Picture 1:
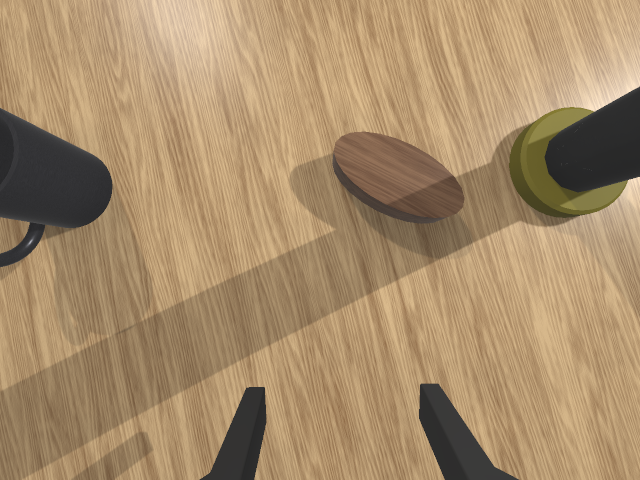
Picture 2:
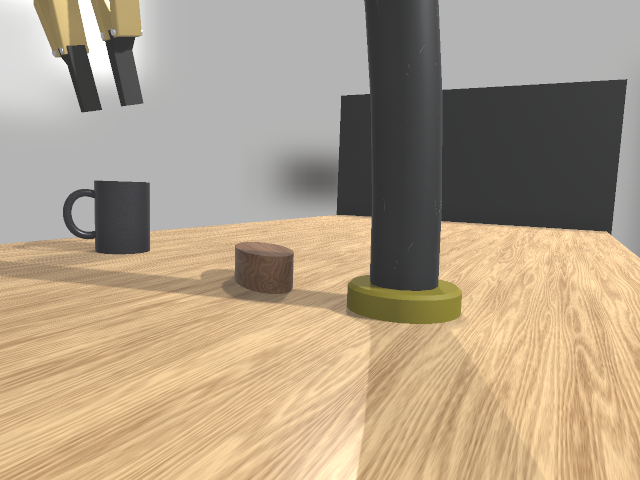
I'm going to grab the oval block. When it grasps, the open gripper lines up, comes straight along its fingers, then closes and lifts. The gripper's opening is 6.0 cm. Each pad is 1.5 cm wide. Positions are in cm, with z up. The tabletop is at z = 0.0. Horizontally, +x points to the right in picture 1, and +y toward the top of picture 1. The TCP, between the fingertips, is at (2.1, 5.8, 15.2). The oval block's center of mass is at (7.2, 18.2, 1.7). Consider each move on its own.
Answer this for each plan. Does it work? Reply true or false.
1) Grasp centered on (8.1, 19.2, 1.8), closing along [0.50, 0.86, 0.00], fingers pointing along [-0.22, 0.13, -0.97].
false
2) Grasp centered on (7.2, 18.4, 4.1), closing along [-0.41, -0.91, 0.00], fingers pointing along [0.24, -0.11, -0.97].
false
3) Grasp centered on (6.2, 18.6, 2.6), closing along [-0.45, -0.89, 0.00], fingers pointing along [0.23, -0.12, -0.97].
true
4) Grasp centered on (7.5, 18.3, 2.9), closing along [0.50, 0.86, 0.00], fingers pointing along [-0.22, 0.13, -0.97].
true
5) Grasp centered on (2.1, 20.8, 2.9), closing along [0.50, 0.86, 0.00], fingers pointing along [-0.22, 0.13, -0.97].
false
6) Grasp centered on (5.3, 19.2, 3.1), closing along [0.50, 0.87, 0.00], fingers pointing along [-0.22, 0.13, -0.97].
true
